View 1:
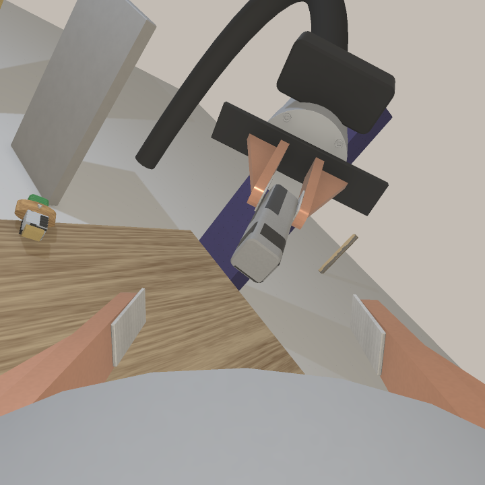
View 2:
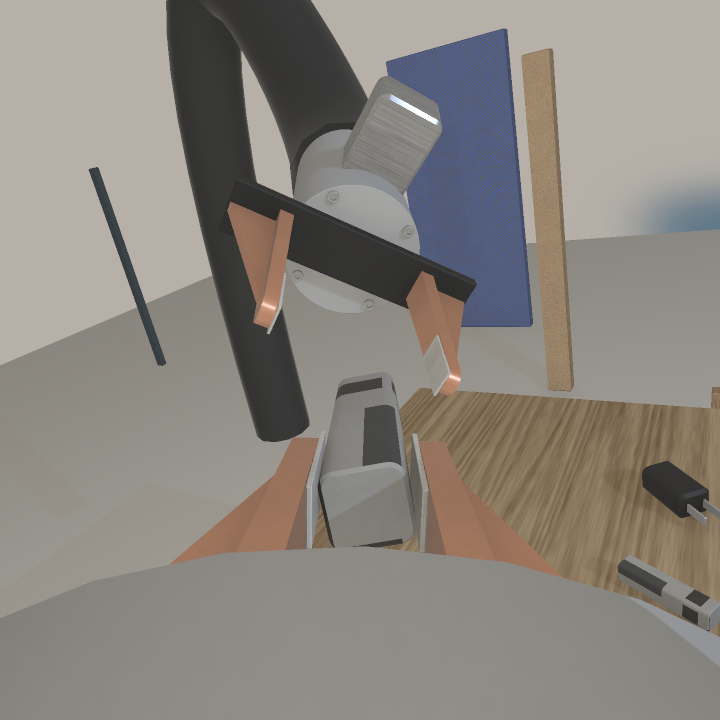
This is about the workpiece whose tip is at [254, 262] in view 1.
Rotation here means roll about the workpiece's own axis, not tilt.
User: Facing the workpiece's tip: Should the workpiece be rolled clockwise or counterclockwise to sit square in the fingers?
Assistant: Counterclockwise
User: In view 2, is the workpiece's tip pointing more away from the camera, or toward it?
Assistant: Away
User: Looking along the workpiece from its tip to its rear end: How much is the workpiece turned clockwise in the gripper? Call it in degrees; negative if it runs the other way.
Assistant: 12
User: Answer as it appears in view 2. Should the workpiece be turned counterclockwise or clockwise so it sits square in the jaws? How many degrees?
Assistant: Clockwise, 12°
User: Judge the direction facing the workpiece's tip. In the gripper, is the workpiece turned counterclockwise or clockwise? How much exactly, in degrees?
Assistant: Clockwise, 12°
